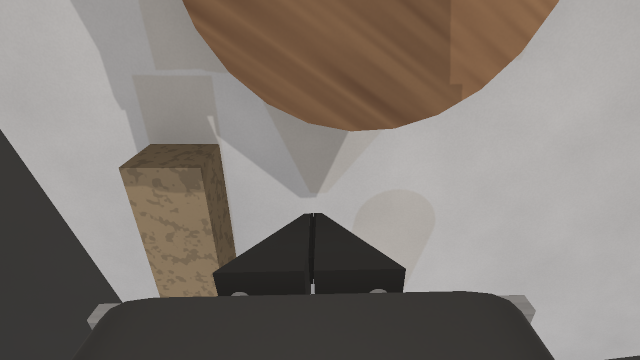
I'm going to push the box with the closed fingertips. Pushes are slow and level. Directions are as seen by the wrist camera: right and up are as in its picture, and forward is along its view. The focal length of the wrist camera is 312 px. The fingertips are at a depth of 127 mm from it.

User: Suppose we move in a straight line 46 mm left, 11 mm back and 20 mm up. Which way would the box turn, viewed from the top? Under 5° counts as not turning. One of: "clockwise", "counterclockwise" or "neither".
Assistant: counterclockwise
